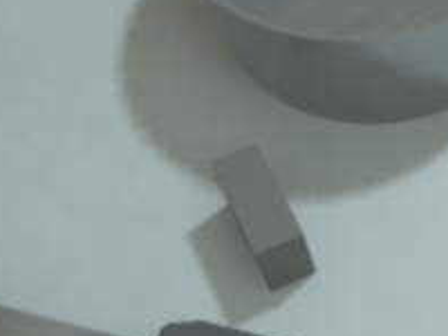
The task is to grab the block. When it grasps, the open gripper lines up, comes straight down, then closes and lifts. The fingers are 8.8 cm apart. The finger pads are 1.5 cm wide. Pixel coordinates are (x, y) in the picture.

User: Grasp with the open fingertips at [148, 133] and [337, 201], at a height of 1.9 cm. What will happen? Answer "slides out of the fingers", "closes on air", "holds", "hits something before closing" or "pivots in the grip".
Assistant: slides out of the fingers
